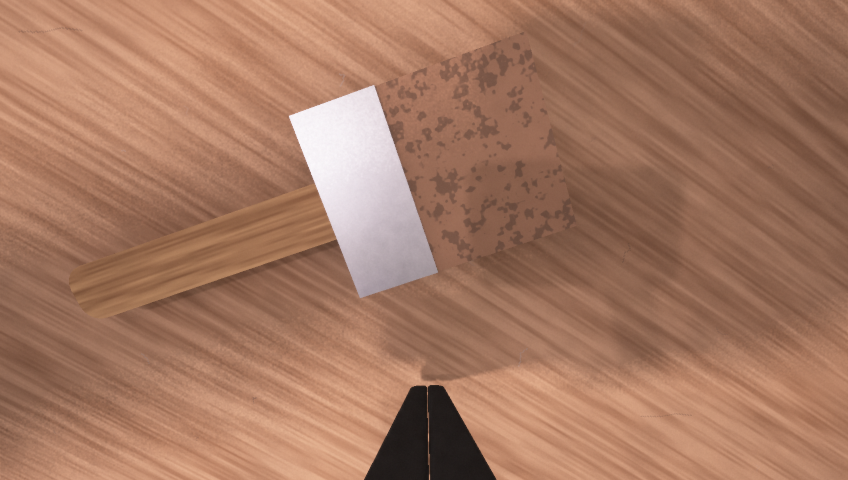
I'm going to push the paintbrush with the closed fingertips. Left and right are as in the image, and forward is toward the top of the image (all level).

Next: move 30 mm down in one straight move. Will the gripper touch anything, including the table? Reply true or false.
true

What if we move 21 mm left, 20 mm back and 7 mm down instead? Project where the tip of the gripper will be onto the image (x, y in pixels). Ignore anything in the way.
(372, 427)

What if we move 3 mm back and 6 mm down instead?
(427, 388)
